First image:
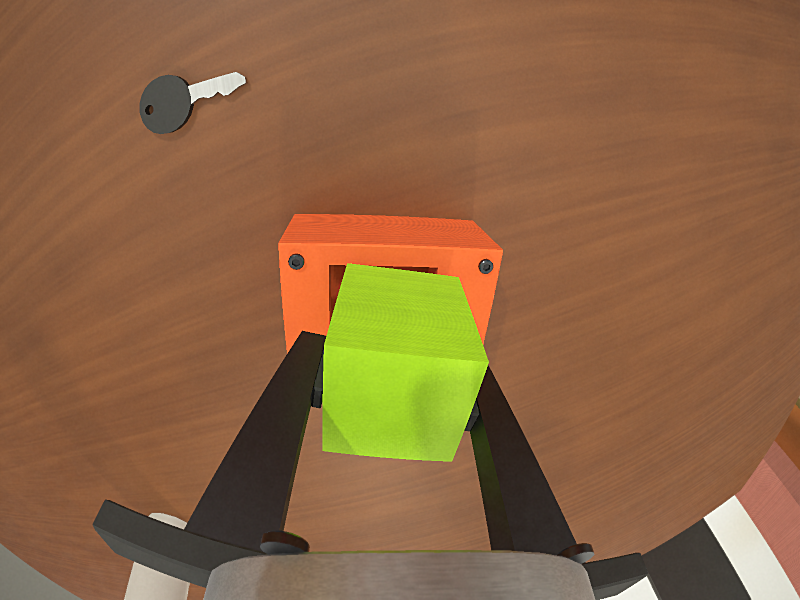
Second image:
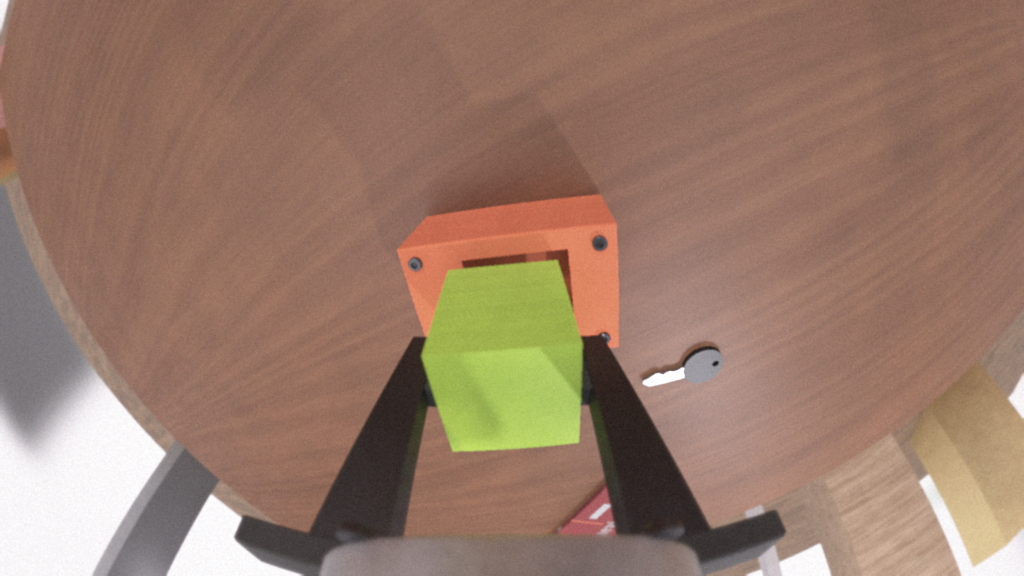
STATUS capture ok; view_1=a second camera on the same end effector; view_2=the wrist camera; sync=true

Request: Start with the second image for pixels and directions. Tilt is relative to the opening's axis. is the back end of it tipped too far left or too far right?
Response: right

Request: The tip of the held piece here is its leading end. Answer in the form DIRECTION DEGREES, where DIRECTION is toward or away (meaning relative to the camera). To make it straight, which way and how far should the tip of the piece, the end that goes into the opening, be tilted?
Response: toward 2

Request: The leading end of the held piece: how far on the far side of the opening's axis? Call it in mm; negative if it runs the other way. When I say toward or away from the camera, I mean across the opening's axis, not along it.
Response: 2.1

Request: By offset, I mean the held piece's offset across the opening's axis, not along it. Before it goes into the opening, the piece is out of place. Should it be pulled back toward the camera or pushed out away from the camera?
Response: Pulled back

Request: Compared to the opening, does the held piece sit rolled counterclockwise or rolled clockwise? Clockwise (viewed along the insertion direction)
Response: clockwise

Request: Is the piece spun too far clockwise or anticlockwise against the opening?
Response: clockwise

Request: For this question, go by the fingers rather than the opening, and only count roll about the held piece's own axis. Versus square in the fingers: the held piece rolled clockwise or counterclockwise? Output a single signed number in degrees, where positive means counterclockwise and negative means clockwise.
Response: 5
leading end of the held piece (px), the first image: (396, 318)
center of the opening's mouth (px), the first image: (381, 313)
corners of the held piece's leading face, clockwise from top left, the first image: (347, 263), (458, 277), (437, 364), (340, 354)
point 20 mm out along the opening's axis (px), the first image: (386, 349)
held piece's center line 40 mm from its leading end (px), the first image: (396, 408)
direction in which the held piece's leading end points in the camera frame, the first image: [-0.01, -0.47, 0.88]
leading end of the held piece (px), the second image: (507, 311)
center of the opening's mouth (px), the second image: (521, 301)
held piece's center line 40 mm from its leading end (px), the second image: (508, 401)
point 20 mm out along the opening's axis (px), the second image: (517, 337)
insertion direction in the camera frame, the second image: [0.09, -0.49, 0.87]
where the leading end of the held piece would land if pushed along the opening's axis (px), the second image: (509, 304)
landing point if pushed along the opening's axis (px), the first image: (394, 311)

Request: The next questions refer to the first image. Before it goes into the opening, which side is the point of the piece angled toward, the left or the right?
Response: It's angled toward the right.
